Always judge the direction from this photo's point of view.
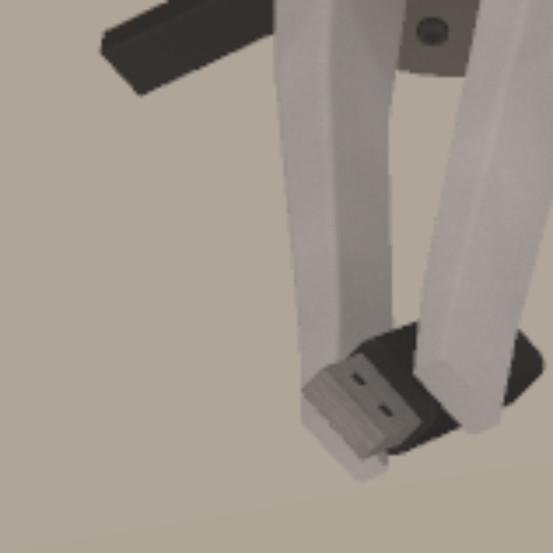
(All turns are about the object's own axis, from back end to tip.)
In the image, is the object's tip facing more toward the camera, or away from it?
Toward
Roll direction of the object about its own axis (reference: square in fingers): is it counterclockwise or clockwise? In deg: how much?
Counterclockwise, 21°
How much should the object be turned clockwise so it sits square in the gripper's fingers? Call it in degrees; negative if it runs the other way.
21
